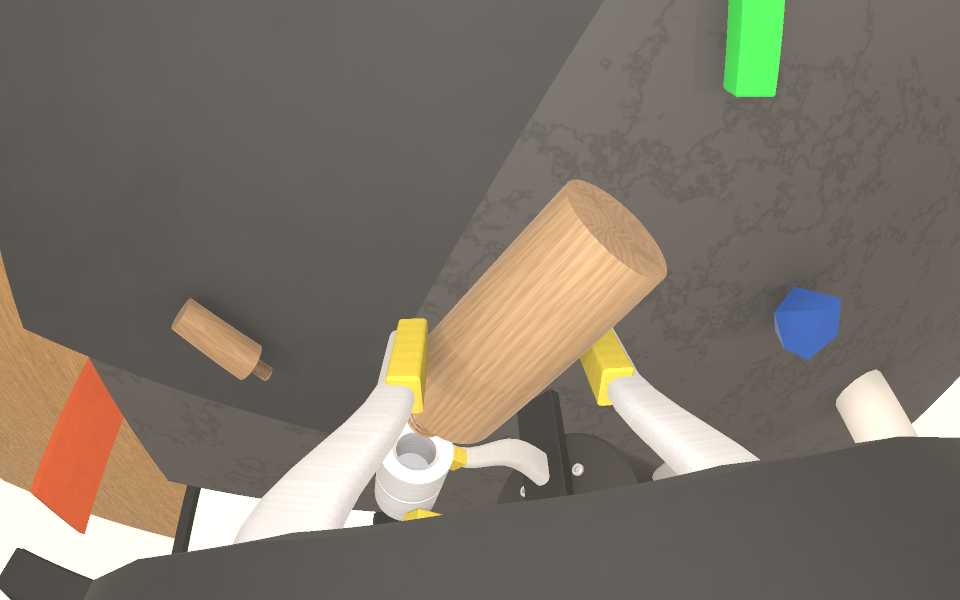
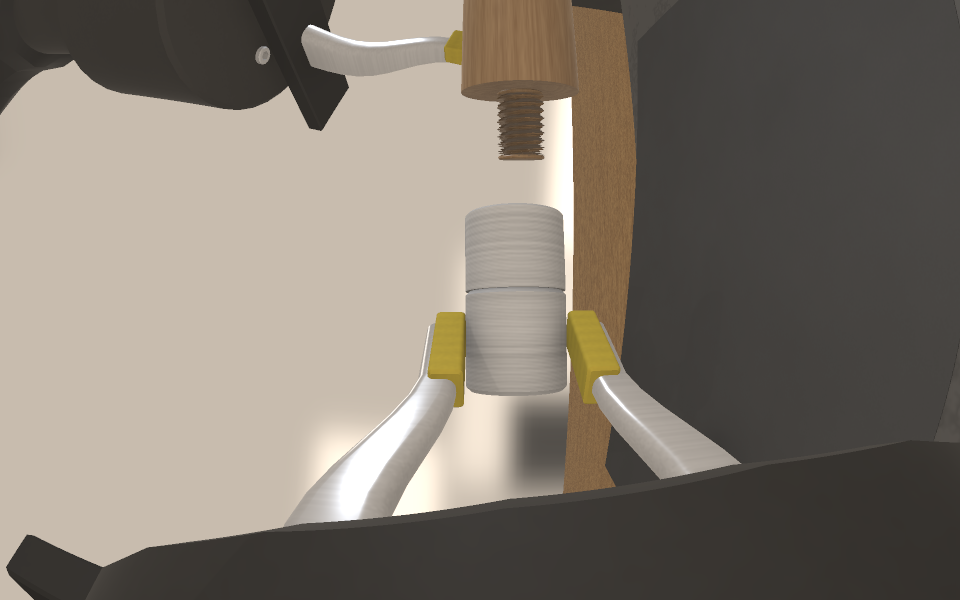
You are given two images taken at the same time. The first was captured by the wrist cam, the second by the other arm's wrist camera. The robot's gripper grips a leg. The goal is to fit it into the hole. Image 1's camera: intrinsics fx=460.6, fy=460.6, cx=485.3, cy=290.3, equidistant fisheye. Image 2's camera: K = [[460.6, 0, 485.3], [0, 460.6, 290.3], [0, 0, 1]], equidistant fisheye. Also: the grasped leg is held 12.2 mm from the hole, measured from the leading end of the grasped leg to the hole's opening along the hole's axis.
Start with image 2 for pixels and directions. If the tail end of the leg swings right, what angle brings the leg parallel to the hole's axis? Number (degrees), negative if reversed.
-1
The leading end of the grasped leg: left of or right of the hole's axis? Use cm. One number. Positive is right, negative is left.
0.18
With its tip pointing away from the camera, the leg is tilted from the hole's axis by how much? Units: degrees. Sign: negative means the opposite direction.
19
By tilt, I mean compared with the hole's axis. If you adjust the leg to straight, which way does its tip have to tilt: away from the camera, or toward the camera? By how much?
Toward the camera, 19 degrees
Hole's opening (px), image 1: (416, 448)
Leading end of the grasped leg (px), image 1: (424, 419)
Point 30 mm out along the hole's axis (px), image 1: (432, 385)
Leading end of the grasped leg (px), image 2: (521, 159)
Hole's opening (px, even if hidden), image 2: (514, 215)
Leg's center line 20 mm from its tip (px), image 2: (519, 66)
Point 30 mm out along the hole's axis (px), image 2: (510, 86)
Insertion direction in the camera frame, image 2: [0.01, 1.00, -0.09]
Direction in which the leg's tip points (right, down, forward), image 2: [0.02, 0.97, 0.23]
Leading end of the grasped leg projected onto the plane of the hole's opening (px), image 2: (523, 215)
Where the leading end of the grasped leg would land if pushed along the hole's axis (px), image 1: (418, 442)
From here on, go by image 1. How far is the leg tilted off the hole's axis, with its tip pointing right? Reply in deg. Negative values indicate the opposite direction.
-19
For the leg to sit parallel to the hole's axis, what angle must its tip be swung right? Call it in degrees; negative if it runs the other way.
19
